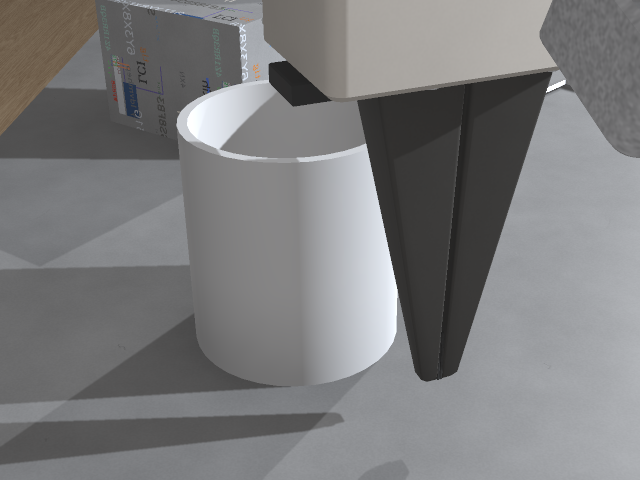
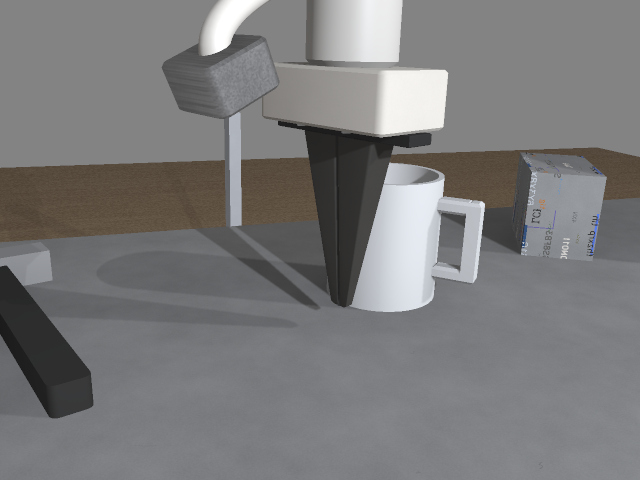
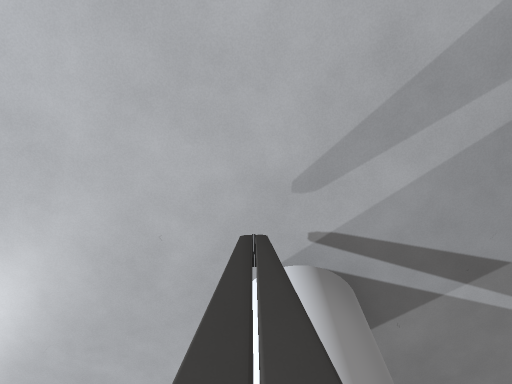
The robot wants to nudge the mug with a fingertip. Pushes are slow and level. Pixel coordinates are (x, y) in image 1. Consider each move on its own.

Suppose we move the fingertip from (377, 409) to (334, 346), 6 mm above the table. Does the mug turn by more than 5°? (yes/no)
no

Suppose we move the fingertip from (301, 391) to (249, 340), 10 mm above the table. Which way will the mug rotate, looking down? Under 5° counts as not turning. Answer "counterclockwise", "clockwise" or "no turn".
clockwise

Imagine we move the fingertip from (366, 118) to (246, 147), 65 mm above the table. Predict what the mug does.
It slides, and turns counterclockwise by about 35° (seen from above).
